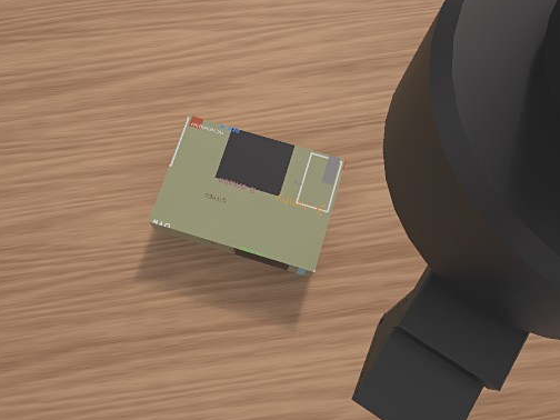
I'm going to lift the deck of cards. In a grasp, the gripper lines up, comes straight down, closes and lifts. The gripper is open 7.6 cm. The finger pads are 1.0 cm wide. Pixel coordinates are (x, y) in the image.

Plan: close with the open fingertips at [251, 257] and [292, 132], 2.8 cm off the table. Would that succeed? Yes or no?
No
